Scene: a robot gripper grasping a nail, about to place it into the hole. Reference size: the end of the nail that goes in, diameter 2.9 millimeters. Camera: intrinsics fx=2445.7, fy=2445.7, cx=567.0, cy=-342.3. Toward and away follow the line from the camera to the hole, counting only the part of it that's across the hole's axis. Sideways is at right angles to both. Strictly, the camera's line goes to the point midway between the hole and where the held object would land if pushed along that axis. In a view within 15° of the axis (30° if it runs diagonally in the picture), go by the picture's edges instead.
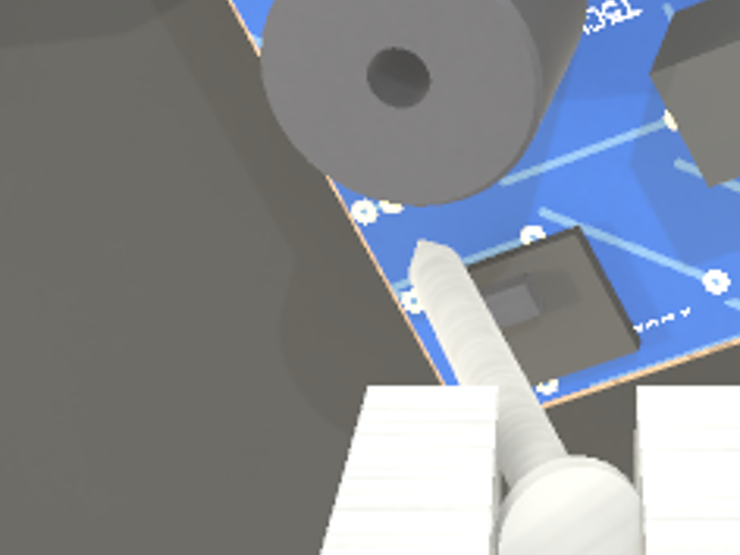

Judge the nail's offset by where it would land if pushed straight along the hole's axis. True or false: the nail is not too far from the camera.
False

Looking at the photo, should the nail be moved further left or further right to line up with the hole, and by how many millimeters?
Further left, 6 mm

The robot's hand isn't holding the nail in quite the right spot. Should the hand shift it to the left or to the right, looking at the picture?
It should shift it to the left.

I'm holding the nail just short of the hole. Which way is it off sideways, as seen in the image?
Right.

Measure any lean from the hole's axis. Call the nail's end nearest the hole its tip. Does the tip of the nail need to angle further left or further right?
Further right

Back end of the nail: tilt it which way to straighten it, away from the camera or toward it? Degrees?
Away from the camera, 22.0°

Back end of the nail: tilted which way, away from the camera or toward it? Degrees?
Toward the camera, 22.0°

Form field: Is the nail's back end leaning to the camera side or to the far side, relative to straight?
The back end leans 22.0° to the camera side.
